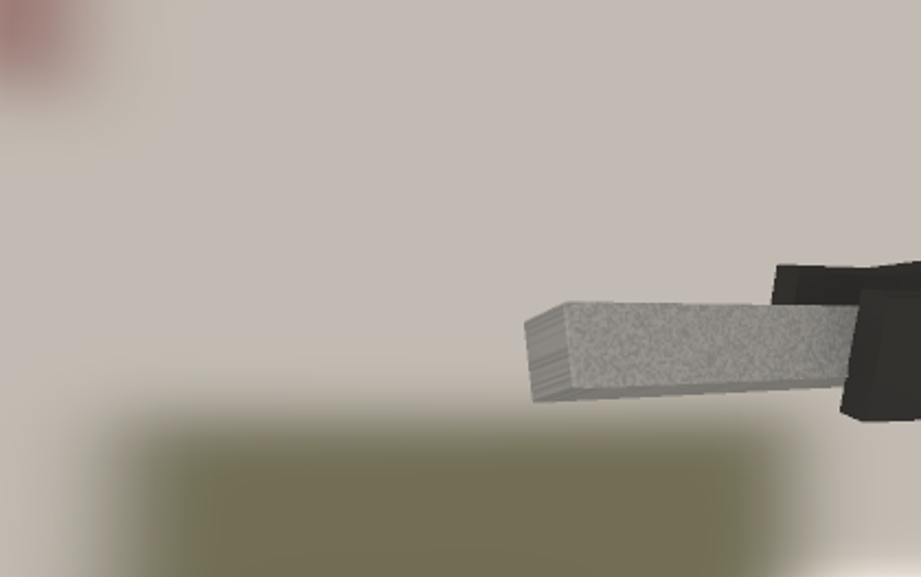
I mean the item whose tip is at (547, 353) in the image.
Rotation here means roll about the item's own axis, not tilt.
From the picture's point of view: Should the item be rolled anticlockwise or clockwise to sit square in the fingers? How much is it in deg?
clockwise, 26°
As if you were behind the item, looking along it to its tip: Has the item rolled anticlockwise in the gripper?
no
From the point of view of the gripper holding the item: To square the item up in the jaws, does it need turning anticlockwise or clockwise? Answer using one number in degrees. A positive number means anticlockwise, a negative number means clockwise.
26
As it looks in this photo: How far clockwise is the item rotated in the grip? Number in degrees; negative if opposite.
-26
